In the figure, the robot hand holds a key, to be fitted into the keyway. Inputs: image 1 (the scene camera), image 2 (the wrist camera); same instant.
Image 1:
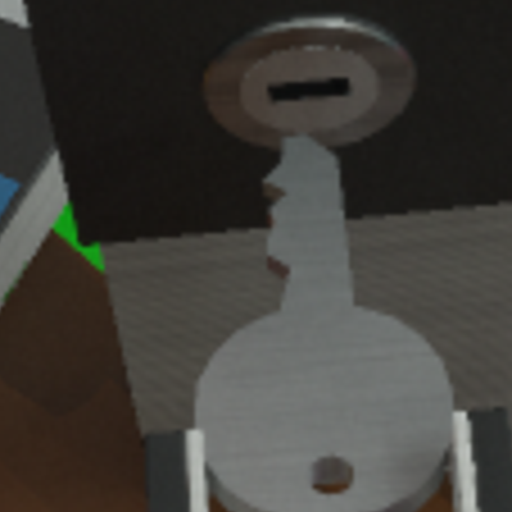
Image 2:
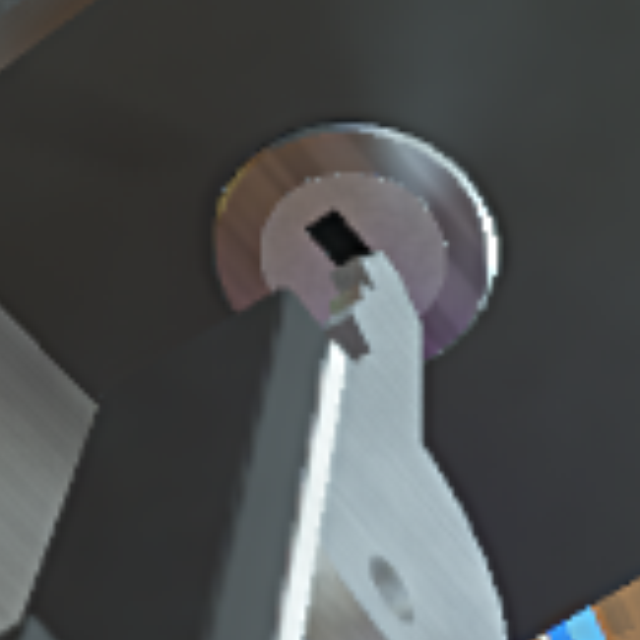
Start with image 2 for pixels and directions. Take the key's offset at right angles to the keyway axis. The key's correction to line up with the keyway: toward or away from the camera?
Away
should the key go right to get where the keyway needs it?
no
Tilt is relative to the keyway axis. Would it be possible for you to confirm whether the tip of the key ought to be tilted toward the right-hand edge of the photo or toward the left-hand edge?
It ought to be tilted toward the right-hand edge.
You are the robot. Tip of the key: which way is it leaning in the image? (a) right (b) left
b
